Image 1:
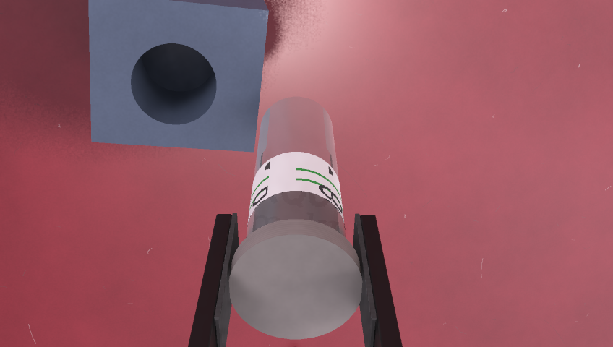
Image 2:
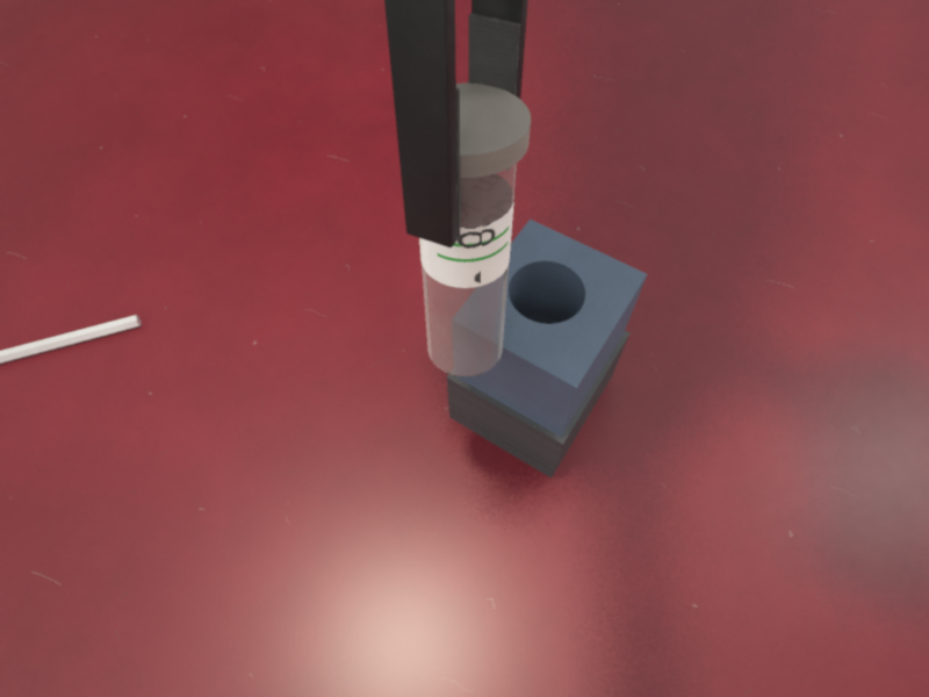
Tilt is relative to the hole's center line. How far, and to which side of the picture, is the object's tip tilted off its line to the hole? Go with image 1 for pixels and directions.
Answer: 8° to the right

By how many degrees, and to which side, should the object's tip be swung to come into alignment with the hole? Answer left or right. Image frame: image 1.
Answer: 8 degrees, left

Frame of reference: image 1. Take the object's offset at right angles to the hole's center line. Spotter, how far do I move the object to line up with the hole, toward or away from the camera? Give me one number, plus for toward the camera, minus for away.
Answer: +14.7 mm

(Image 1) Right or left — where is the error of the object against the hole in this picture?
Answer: Right

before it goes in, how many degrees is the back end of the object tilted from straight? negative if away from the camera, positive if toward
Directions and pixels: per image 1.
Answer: -3°

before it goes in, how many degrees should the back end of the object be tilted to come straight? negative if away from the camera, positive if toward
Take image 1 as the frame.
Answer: +3°
